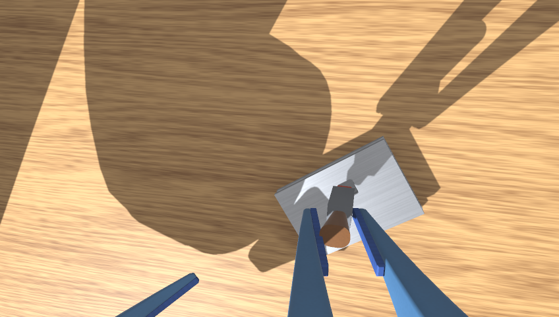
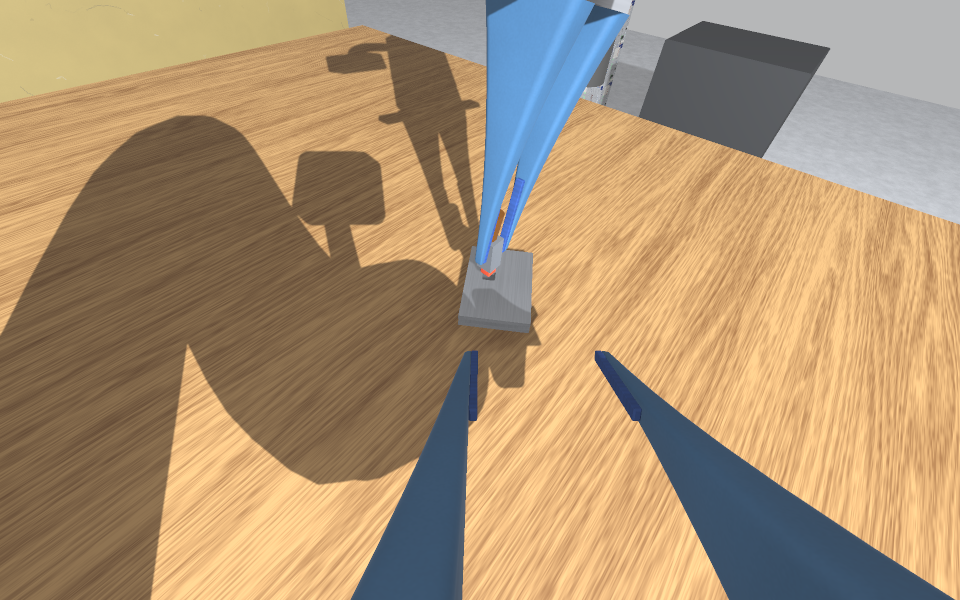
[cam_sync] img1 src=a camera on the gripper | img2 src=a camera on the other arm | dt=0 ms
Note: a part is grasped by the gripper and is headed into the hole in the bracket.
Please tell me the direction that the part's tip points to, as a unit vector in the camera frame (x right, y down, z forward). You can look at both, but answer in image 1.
[0.24, -0.29, 0.93]
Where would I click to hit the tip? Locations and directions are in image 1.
[344, 192]
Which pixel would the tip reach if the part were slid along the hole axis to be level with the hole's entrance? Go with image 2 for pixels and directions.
[487, 276]
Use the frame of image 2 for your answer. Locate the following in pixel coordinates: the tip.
[487, 271]
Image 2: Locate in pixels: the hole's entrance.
[488, 275]
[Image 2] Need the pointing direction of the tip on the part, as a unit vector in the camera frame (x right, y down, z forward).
[-0.06, 0.64, 0.77]
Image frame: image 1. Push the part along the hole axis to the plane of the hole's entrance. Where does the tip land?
[344, 189]
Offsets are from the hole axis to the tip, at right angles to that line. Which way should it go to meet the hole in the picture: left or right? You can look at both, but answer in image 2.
Right
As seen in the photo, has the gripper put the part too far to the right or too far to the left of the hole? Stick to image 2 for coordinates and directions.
It has put it too far to the left.
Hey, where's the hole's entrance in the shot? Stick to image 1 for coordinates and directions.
[348, 189]
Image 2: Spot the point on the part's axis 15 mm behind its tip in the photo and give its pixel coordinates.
[490, 251]
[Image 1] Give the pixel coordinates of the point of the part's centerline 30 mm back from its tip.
[337, 224]
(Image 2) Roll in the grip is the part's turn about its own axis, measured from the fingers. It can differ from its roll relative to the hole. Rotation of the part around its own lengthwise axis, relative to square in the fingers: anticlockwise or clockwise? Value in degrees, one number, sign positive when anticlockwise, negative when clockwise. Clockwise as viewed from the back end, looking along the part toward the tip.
-2
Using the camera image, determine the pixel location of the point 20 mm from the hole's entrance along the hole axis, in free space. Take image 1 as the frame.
[345, 206]
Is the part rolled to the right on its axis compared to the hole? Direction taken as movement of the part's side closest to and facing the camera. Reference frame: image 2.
No
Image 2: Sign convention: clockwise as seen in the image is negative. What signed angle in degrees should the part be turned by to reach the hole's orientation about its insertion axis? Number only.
33
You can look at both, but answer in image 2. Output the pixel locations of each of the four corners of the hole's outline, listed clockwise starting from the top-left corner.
[483, 270], [495, 271], [494, 280], [482, 279]
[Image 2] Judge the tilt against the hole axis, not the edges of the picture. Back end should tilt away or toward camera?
away
